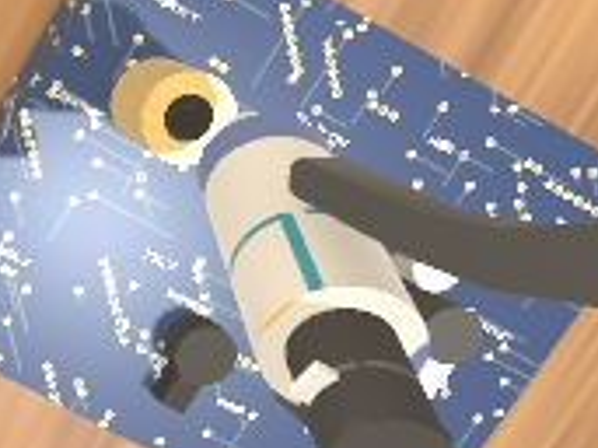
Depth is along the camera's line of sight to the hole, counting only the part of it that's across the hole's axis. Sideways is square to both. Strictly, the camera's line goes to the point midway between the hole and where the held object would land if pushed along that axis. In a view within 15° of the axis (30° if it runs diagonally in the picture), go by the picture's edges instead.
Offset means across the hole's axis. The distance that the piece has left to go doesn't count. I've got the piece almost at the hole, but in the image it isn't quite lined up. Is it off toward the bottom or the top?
top

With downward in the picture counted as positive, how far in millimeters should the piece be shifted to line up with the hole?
+1.7 mm

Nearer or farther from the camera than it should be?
farther

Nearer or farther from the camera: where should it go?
nearer

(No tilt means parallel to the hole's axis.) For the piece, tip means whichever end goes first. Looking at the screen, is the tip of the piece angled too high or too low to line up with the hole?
Too high

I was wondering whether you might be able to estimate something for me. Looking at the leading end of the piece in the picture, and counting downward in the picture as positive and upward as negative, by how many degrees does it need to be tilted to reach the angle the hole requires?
+20°

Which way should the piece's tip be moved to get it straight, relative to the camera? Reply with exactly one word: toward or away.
toward
